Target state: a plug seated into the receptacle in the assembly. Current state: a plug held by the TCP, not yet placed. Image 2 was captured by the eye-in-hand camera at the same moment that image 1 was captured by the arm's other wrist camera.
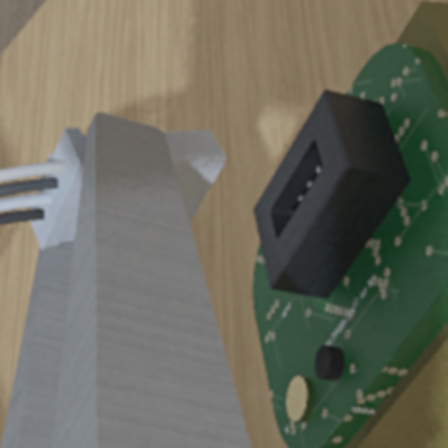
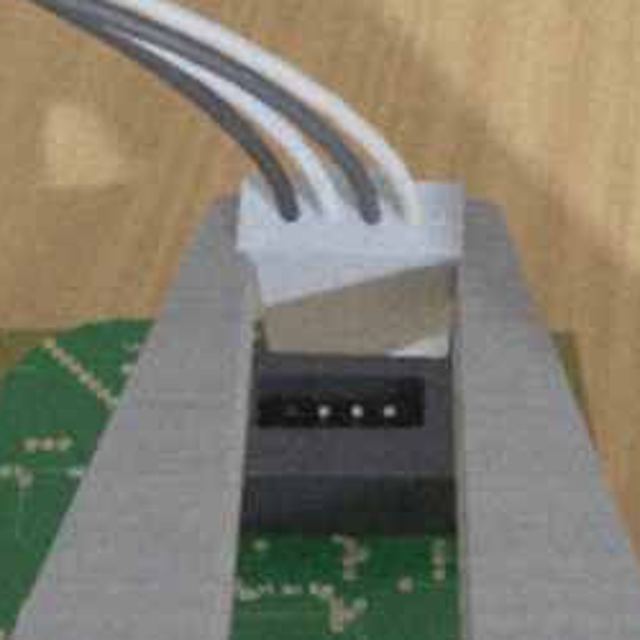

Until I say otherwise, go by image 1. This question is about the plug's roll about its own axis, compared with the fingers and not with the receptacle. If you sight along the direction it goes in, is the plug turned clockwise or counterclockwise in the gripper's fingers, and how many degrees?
Clockwise, 2 degrees
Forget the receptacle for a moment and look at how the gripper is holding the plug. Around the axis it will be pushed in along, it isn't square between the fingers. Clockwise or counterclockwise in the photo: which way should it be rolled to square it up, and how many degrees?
counterclockwise, 2 degrees
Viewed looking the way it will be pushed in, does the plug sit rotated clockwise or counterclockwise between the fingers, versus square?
clockwise
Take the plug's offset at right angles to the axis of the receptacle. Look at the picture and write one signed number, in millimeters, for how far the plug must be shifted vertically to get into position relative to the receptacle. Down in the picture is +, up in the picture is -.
-1.6 mm
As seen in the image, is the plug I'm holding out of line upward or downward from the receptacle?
downward
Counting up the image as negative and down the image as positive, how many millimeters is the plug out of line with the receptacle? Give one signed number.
+1.6 mm
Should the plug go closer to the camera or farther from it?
Farther
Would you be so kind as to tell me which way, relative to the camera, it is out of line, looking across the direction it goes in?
Toward the camera
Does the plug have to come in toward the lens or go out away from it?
out
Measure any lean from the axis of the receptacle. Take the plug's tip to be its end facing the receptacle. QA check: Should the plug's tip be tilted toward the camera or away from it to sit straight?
The tip should be tilted 13° toward the camera.
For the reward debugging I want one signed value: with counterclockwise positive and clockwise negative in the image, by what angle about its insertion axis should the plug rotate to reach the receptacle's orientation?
2°
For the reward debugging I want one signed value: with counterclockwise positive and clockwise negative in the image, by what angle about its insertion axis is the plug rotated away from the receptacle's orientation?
-2°
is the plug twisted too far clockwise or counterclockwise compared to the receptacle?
clockwise
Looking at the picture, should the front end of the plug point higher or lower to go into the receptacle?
lower
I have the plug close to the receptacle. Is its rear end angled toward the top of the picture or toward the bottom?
Bottom
